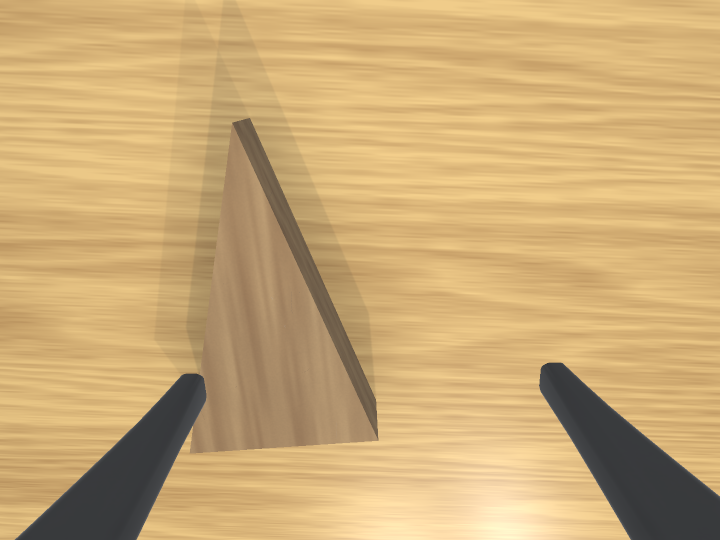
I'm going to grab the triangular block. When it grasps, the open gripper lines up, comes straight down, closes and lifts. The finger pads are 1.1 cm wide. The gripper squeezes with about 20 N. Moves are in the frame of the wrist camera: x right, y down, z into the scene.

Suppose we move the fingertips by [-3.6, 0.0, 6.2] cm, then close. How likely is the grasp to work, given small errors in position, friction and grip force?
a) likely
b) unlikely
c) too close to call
a

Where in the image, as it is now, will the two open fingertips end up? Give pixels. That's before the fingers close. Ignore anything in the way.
[163, 353] and [397, 345]

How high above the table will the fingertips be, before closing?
1.5 cm

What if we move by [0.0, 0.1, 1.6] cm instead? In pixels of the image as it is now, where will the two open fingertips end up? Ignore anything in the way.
[220, 377] and [521, 368]

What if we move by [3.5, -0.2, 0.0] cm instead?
[328, 379] and [663, 369]

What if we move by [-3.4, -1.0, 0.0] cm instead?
[88, 352] and [421, 341]

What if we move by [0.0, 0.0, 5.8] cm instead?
[249, 353] and [488, 346]

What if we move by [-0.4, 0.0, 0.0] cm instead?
[193, 387] and [527, 377]

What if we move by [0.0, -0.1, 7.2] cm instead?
[256, 345] and [480, 338]

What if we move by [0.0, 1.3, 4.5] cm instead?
[241, 394] and [497, 386]
